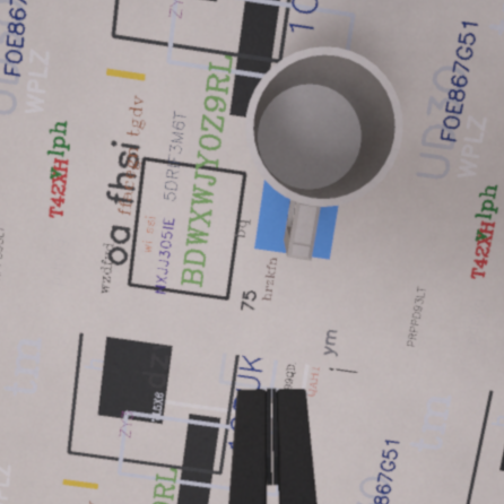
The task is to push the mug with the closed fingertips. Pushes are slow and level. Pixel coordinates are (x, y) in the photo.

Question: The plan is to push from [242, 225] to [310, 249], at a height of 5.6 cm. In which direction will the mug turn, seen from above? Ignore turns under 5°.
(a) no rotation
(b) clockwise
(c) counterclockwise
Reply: c

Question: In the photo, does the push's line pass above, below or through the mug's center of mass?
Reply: Below it

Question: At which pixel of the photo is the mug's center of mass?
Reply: [312, 146]

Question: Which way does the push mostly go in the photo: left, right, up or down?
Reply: right
